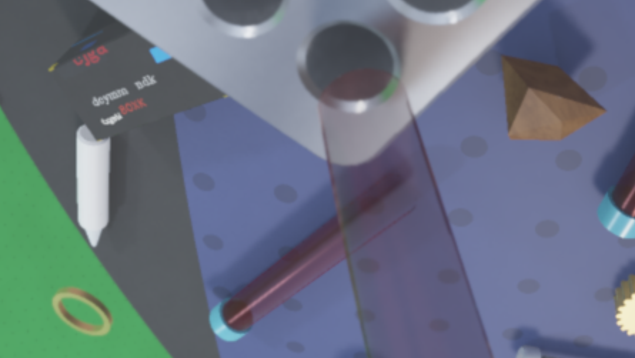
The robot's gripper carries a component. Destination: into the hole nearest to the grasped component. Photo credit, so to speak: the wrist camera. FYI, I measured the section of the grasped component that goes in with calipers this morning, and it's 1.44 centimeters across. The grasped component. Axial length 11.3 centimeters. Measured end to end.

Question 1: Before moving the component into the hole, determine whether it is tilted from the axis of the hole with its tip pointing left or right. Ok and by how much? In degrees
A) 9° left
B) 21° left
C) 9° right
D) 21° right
B
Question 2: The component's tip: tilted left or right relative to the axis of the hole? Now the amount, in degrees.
left, 21°
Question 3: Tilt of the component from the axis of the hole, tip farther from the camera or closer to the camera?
closer
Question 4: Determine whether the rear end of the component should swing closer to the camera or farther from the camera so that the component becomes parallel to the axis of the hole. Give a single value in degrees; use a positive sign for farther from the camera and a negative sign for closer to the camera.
-4
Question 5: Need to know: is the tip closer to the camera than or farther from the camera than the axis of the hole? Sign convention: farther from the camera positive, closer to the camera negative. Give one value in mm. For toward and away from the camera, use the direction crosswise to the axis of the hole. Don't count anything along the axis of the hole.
1.6
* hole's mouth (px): (347, 67)
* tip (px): (361, 100)
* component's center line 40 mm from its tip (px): (420, 322)
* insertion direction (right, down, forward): [0.07, -0.64, 0.77]
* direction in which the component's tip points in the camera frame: [-0.25, -0.75, 0.61]
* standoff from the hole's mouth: 5.3 mm
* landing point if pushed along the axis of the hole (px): (367, 82)
